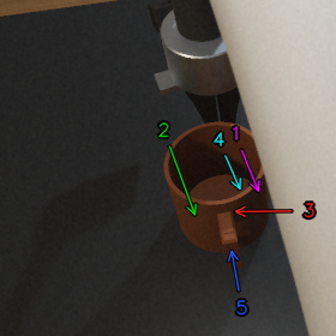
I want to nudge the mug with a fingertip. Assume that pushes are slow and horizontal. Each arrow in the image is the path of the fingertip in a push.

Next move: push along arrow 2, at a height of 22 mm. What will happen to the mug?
It slides, and turns counterclockwise by about 20° (seen from above).
